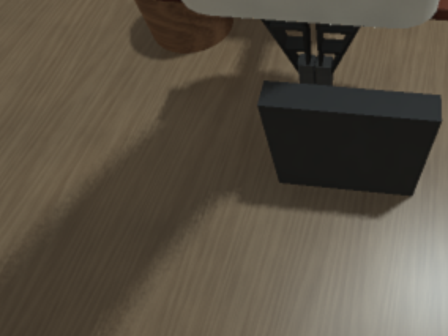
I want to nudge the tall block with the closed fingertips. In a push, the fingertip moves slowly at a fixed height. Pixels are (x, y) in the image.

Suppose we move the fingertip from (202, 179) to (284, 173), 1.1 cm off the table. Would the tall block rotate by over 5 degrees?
No
